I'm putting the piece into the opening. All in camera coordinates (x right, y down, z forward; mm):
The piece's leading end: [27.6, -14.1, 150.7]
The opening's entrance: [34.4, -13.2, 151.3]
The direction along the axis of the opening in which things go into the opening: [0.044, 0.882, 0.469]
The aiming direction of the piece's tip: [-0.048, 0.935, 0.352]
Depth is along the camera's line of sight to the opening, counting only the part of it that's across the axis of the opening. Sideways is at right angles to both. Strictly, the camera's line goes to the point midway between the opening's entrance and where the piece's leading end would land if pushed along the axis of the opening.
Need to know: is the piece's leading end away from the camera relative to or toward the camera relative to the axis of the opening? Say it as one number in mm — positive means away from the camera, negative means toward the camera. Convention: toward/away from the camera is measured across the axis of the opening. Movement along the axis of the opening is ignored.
-1.4
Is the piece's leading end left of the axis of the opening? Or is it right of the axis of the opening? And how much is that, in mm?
left, 6.6 mm
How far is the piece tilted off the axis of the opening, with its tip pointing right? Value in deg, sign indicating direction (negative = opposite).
-3.7
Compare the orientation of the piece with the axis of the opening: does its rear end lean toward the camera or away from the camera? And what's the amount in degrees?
away, 8.3°
